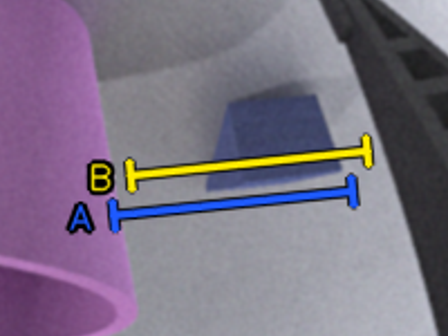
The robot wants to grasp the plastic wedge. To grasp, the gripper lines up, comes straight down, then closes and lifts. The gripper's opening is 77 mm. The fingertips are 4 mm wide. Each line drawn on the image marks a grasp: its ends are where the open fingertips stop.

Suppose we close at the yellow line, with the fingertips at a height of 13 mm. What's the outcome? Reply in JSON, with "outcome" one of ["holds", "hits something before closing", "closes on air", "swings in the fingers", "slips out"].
{"outcome": "holds"}
